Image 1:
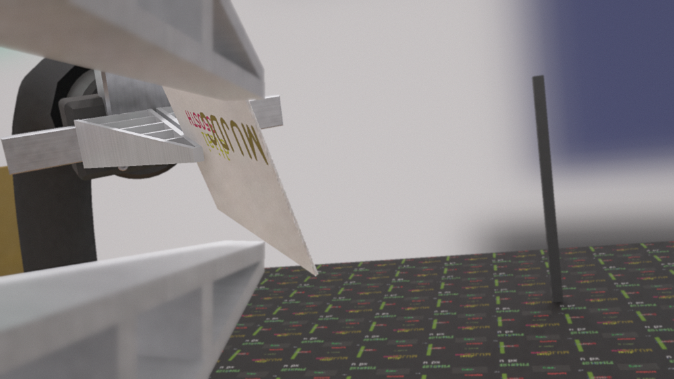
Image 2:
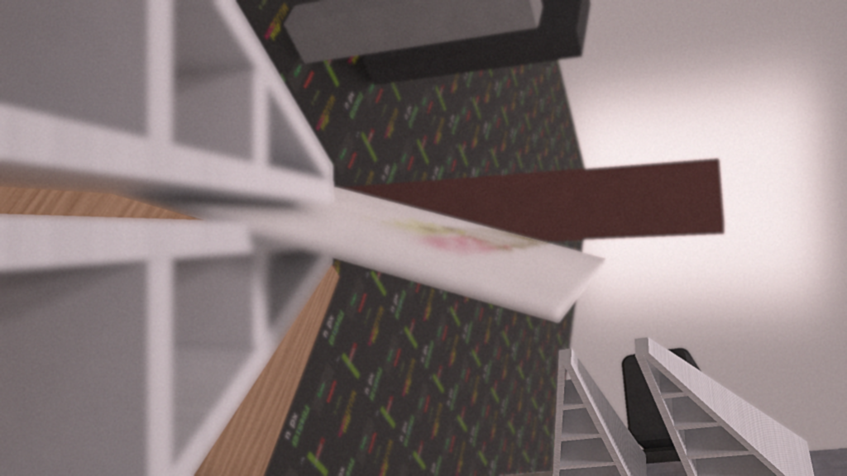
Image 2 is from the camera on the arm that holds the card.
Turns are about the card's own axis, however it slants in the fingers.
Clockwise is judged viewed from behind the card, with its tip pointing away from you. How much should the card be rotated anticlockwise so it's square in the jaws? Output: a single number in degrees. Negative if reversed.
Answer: 15
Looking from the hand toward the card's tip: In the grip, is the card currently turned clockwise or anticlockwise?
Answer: clockwise
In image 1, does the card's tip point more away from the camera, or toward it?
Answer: toward
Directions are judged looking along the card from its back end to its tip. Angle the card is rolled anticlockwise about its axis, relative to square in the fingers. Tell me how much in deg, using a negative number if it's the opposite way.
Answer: -15
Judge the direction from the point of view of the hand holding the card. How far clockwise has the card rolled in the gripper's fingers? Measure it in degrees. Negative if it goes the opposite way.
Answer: 15
